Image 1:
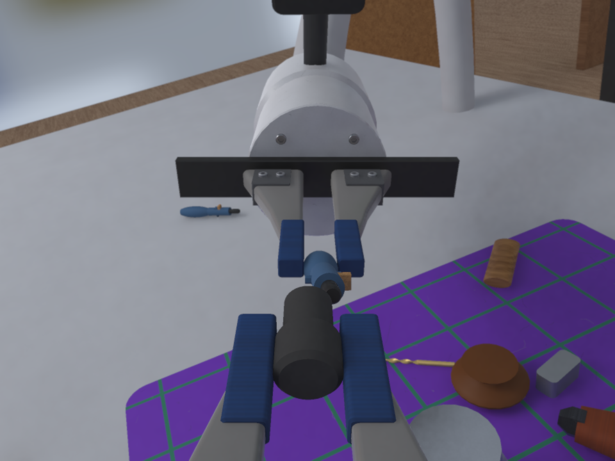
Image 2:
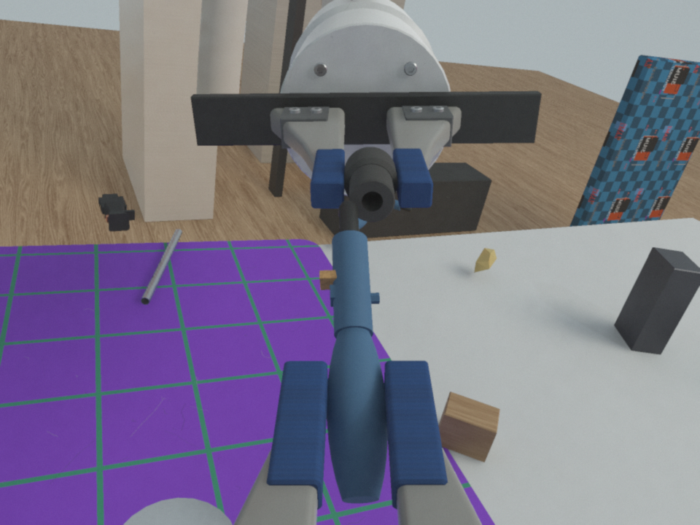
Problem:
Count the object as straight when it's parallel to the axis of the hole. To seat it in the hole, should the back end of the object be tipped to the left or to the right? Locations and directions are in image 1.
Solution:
right

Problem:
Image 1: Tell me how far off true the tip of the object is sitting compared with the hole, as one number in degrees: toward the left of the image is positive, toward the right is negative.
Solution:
-3°

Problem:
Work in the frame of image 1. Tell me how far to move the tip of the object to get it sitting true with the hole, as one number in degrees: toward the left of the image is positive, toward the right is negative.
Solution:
3°

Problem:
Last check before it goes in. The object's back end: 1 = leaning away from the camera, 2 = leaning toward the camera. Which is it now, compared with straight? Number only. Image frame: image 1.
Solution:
1

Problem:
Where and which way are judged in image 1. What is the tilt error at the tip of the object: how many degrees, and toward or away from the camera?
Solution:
29° toward the camera

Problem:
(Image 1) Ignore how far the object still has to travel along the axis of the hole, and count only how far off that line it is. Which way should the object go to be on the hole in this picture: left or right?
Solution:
left

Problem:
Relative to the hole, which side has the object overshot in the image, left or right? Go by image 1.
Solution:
Right

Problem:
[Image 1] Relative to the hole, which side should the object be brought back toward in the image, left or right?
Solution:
Left
